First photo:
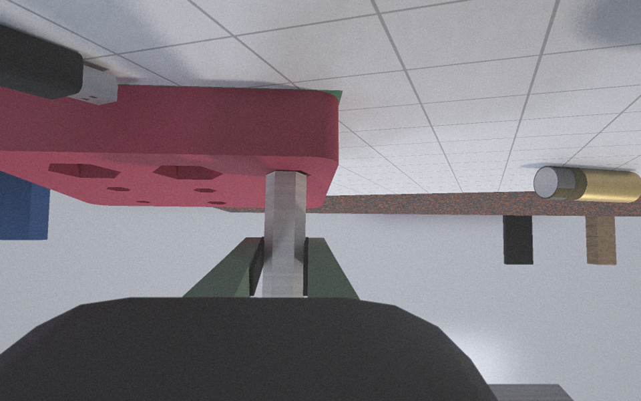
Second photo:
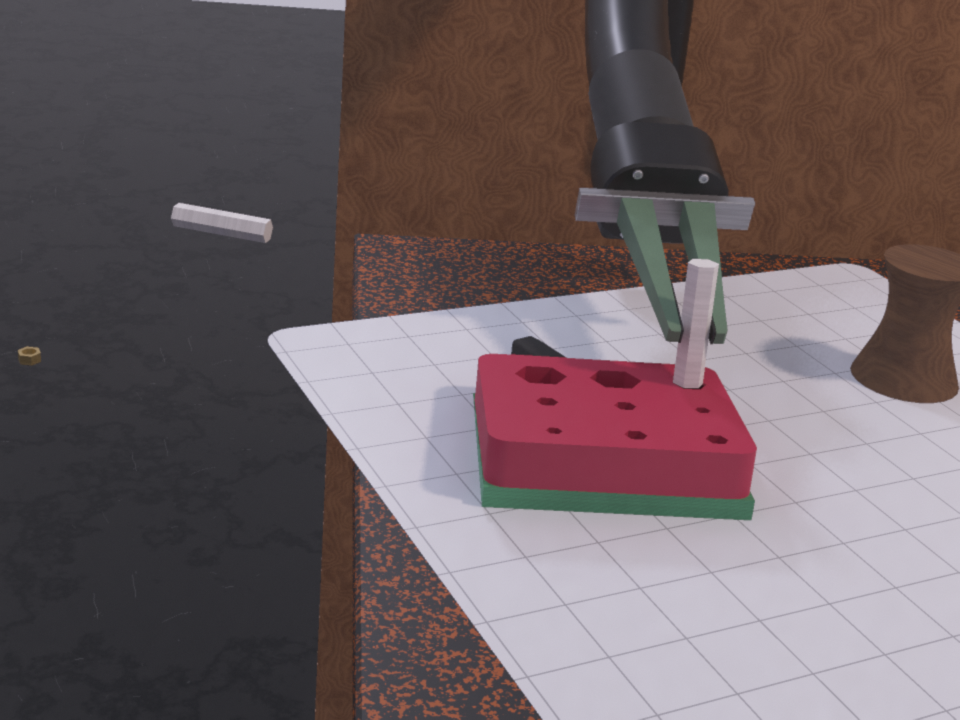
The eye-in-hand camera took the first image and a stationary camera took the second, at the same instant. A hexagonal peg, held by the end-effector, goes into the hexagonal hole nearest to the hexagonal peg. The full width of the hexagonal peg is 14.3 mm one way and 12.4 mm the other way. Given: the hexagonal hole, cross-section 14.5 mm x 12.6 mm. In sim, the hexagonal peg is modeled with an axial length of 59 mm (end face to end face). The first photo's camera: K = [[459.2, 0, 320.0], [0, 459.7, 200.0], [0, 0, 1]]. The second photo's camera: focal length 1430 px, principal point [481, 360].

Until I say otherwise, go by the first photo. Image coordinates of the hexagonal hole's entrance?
[288, 174]
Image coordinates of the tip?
[286, 175]
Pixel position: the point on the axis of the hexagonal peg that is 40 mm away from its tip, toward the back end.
[283, 290]
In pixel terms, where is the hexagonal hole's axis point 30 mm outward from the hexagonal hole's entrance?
[287, 260]
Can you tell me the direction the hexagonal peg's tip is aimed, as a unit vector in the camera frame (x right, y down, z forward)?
[0.01, -0.99, 0.17]
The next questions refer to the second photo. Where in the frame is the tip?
[687, 382]
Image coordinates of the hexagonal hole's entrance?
[689, 383]
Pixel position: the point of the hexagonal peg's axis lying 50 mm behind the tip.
[701, 281]
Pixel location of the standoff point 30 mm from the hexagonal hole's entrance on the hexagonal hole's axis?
[698, 323]
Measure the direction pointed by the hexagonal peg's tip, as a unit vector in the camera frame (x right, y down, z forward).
[-0.07, 0.93, 0.36]
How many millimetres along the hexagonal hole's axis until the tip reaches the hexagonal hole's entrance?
0 mm
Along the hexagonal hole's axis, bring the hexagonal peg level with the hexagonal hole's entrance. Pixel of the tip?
[687, 383]
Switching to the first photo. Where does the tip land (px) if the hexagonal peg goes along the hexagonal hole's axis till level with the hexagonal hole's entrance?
[286, 174]
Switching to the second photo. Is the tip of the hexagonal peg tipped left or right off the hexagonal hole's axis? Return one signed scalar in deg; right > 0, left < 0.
0.6
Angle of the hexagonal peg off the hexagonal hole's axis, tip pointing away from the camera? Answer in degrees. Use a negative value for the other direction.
0.2
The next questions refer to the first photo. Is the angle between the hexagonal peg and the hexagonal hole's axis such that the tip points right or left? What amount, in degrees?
right, 0.6°
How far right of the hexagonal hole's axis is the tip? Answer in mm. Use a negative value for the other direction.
-1
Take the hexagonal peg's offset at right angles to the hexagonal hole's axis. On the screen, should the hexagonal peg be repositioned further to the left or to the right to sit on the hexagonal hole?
It should be repositioned further to the right.
